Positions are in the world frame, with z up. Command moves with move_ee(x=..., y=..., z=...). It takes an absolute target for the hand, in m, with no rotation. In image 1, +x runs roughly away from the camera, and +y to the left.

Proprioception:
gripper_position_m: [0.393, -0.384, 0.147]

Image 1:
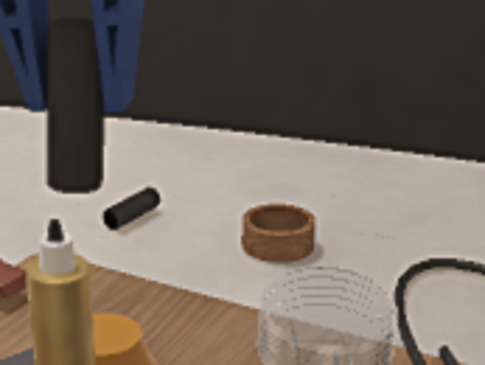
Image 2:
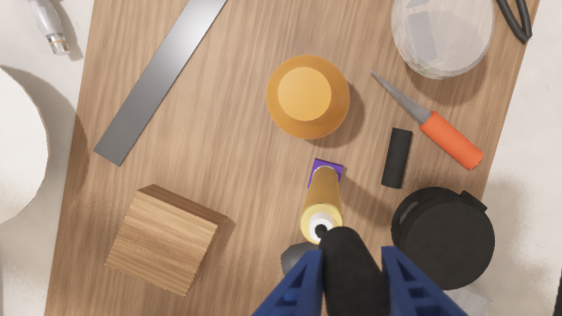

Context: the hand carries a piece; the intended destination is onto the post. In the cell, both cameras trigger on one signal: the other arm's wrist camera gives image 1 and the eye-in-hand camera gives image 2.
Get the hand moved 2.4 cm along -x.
move_ee(x=0.369, y=-0.384, z=0.147)
